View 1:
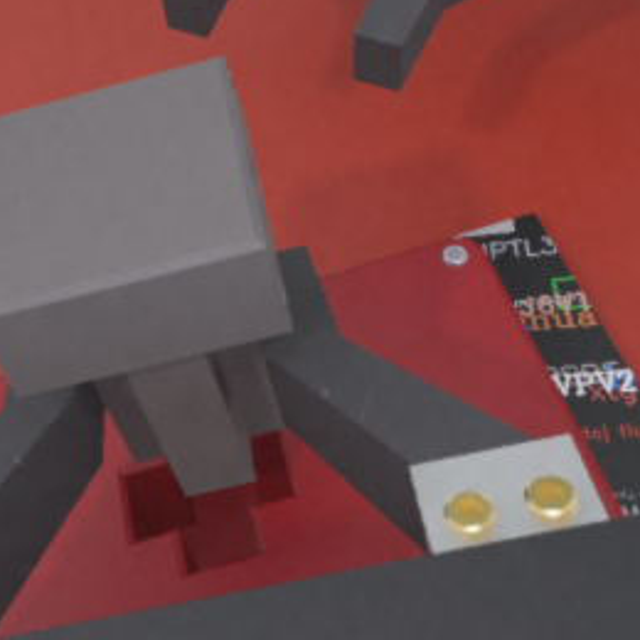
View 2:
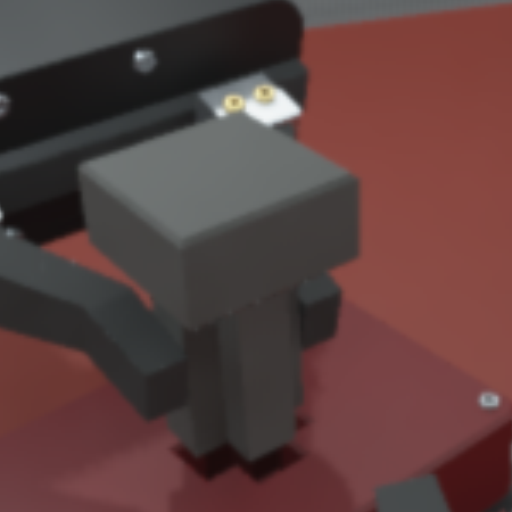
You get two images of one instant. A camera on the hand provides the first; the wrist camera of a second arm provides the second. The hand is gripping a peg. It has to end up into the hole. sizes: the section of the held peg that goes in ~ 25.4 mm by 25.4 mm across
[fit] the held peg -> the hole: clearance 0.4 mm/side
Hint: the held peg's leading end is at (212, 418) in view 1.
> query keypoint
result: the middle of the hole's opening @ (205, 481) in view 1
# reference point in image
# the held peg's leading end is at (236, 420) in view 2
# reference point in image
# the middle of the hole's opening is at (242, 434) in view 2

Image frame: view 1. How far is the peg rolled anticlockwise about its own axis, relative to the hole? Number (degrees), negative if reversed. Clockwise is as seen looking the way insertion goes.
-4.0
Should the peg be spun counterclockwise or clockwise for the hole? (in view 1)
Counterclockwise
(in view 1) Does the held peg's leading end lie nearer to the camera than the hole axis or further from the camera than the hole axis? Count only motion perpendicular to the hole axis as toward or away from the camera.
Further
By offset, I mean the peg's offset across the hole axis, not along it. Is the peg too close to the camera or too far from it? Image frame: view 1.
Too far
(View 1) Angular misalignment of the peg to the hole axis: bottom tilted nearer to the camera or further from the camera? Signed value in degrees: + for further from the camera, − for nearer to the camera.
0.0
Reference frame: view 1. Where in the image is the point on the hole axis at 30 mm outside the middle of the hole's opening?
(155, 372)
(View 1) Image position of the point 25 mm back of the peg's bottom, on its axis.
(171, 322)
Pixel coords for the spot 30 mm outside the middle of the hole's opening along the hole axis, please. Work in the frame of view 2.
(232, 315)
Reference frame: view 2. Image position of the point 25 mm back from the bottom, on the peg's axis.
(227, 317)
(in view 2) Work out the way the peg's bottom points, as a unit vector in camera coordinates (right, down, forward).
[0.06, 0.85, 0.53]
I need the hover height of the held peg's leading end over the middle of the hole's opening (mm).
8.9
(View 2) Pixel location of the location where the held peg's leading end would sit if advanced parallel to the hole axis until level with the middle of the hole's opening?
(239, 454)
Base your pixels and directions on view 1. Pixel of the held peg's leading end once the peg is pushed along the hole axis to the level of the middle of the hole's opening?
(225, 448)
